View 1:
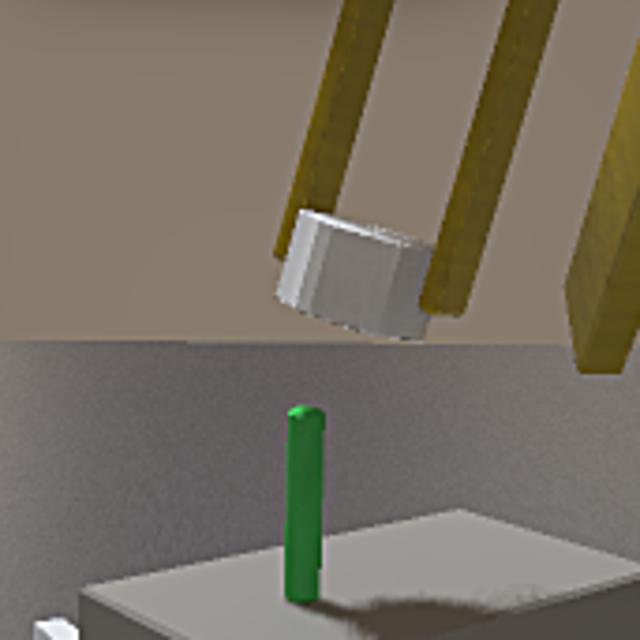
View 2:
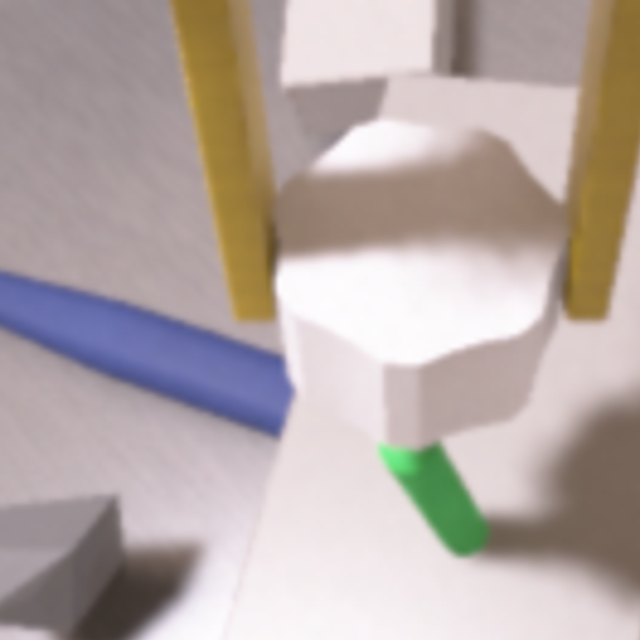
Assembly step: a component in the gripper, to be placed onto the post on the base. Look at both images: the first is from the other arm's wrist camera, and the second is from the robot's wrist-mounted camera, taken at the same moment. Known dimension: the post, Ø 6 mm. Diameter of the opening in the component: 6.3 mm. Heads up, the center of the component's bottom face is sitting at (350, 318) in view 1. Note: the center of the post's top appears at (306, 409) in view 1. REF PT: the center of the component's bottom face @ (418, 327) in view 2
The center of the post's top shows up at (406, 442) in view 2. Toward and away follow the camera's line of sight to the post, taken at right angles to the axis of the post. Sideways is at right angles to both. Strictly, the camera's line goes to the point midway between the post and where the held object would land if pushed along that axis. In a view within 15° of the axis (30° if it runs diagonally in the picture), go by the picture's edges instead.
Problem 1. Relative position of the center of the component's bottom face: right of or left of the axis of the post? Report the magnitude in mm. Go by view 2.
right, 6.4 mm

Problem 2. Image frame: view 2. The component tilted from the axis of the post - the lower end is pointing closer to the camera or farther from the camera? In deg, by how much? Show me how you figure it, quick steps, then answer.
Lower end at (418, 327)
10 mm back along its center line: (418, 264)
If it were straight, that would be at (393, 278)
The difference has a component of 2.1 px farther from the camera
At about 10.19 px/mm, that's 2.1 / 10.19 = 0.2 mm
Its tail end leans asin(0.2 / 10) = 1° that way, so its lower end points closer to the camera
So: closer, 1°

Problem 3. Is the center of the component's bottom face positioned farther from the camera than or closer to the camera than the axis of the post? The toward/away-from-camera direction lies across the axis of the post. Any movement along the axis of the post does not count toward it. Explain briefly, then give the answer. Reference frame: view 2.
View 2: lower end at (418, 327), post at (406, 442)
View 1: lower end at (350, 318), post at (306, 409)
Let g be the gap along the axis, d the offset away from view 2's camera, and s the offset to the right in view 2
s ≈ 6.4 mm
In view 2 it looks 8.1 mm out along the axis: 0.41 g + 0.91 d - 0.05 s = 8.1
In view 1 it looks 14.8 mm out along the axis: 0.98 g + 0.19 d - 0.03 s = 14.8
Solving: g = 14.8 mm, d = 2.6 mm
So: farther

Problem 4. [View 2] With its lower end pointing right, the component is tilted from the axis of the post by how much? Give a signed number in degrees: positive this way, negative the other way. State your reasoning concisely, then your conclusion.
Lower end at (418, 327)
10 mm back along its center line: (418, 264)
If it were straight, that would be at (393, 278)
The difference has a component of 29.1 px right
At about 11.76 px/mm, that's 29.1 / 11.76 = 2.5 mm
Its tail end leans asin(2.5 / 10) = 14° that way, so its lower end points left
So: -14
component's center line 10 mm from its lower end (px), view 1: (367, 258)
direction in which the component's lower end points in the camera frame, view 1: [-0.27, 0.95, 0.16]
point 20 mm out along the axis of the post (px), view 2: (354, 362)
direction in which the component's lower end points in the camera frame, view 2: [0.00, 0.57, 0.82]
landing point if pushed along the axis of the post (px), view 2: (449, 389)
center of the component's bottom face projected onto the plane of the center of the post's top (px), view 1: (347, 408)

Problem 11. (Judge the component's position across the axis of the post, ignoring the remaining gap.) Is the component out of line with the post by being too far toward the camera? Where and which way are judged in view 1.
No

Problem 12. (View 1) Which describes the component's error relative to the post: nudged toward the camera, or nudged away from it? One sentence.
It's nudged away from the camera.
